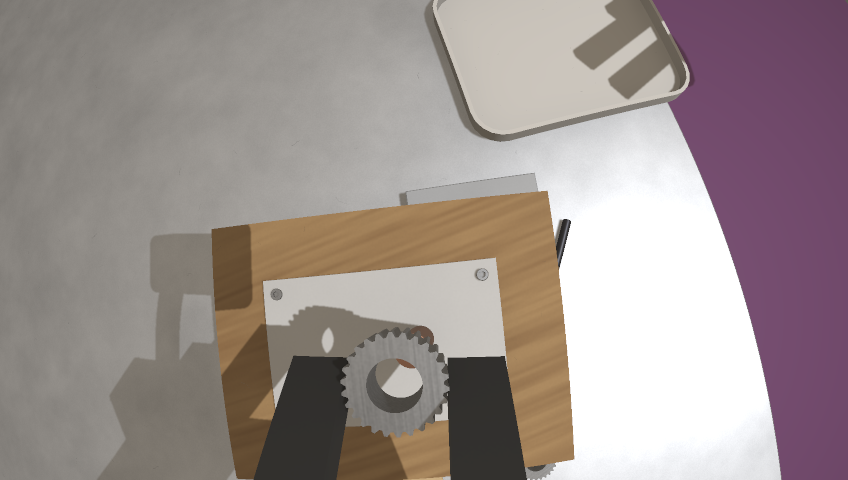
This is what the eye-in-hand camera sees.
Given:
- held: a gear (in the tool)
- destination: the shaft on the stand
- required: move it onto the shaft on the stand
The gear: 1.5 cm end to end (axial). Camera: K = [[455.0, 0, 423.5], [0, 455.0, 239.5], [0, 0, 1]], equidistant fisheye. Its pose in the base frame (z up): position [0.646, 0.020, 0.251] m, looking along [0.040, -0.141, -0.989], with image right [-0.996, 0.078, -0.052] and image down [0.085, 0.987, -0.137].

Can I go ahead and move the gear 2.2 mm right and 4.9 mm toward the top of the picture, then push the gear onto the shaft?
Yes. It's already straight, so go ahead.
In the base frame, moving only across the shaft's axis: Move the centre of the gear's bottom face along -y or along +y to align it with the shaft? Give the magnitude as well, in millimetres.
4.7 mm -y
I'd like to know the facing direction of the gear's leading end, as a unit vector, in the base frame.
[0.02, -0.02, -1.00]
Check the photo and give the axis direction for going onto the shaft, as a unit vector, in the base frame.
[0.00, 0.00, -1.00]
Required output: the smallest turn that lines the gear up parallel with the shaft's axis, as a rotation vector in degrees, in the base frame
[1, 1, 0]
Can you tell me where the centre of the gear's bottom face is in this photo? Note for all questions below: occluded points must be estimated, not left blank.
x=400, y=373
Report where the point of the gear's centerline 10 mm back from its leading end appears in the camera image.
x=396, y=381
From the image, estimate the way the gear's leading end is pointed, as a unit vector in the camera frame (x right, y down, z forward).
[0.03, 0.12, 0.99]
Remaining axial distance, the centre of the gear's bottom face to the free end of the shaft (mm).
Unclear when looking along the axis: roughly 0 to 13 mm. A side view would settle it.
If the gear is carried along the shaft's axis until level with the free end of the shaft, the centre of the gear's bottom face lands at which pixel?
x=403, y=368
